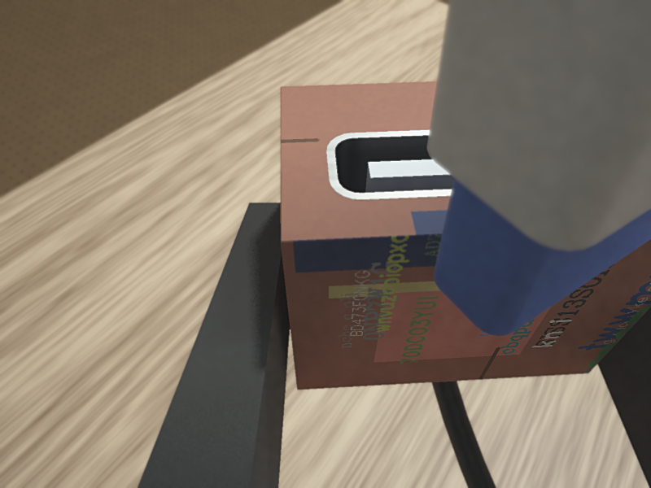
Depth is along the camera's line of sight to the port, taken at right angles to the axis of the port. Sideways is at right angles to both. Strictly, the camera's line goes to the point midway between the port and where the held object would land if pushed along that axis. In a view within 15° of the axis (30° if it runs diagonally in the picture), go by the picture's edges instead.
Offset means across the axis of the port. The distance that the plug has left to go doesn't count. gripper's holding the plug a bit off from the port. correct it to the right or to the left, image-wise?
to the left
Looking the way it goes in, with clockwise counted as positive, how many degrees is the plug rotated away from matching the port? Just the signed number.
-29
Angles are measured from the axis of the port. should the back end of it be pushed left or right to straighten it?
right
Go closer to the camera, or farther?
Farther.
